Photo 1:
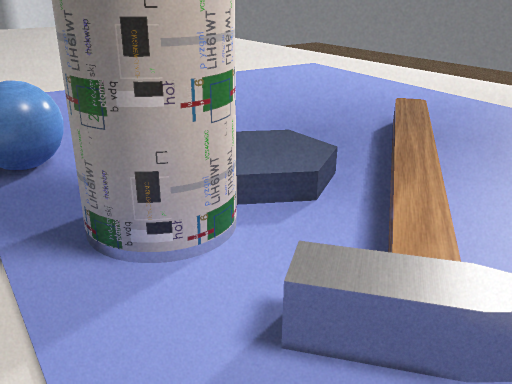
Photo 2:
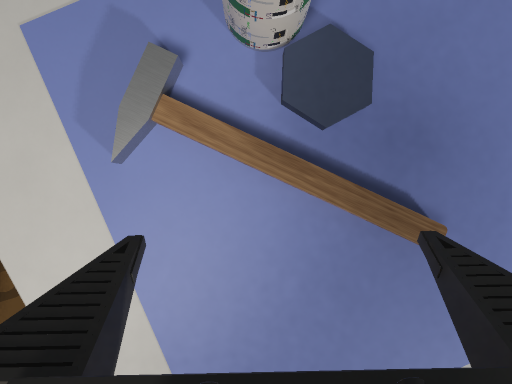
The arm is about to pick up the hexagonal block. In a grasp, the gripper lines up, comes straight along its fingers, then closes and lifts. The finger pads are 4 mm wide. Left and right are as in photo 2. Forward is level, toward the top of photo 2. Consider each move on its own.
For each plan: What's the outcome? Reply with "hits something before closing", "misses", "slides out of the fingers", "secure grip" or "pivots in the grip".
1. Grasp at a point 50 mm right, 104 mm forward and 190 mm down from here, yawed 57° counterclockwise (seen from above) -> secure grip
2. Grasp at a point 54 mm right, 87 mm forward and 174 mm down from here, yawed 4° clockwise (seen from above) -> misses
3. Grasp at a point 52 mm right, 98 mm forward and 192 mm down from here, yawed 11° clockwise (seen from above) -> secure grip
